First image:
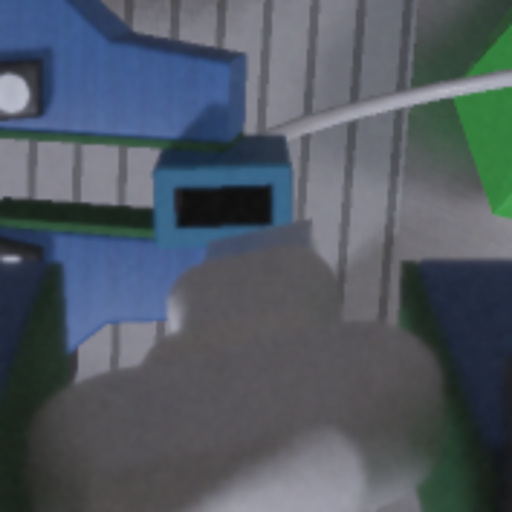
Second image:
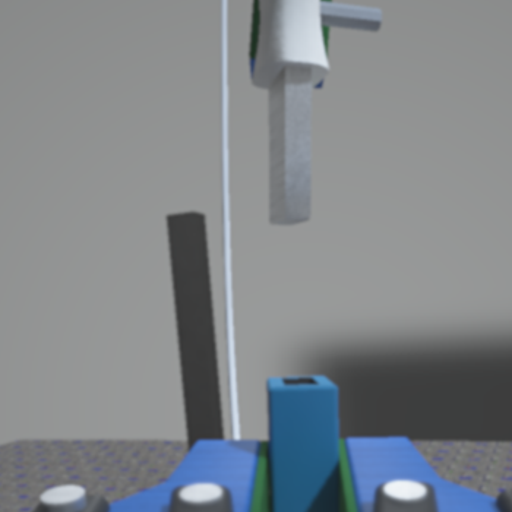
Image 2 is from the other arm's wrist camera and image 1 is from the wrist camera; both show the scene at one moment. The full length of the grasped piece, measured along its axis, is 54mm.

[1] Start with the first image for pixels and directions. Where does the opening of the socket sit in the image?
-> (223, 206)
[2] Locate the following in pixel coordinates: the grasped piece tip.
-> (264, 246)
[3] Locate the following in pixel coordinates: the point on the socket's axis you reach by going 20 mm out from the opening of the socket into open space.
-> (220, 247)
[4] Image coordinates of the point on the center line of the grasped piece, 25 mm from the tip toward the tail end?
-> (251, 329)
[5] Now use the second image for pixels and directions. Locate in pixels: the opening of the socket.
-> (299, 381)
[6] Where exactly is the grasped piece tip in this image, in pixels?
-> (288, 222)
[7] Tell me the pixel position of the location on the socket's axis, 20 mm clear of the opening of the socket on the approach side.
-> (295, 240)
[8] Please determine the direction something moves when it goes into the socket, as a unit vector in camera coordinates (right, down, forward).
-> [0.02, 0.99, 0.14]
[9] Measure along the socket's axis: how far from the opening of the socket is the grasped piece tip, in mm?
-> 23 mm
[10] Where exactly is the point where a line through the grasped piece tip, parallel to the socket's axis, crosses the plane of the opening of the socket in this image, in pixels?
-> (293, 378)
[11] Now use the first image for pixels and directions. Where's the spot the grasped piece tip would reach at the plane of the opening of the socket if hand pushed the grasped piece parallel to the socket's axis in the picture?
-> (261, 199)
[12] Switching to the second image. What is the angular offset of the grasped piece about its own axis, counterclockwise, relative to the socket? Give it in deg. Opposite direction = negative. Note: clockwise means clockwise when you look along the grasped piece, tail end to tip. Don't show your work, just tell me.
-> 12
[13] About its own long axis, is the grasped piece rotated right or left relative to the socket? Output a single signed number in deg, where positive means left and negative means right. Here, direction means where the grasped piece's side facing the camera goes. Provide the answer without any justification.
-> -12
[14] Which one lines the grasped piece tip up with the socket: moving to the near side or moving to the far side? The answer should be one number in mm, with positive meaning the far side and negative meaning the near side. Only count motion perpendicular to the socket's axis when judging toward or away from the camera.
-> -4
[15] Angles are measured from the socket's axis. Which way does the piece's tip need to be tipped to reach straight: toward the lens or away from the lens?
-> Toward the lens, by 3°.
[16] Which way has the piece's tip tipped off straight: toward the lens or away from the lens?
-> Away from the lens, by 3°.
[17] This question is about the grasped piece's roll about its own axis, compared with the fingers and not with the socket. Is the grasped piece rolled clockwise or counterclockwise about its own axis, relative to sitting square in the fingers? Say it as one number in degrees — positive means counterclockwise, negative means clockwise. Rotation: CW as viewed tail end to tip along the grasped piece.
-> 13
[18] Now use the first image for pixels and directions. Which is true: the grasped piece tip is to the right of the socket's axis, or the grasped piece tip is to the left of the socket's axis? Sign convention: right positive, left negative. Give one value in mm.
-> 4
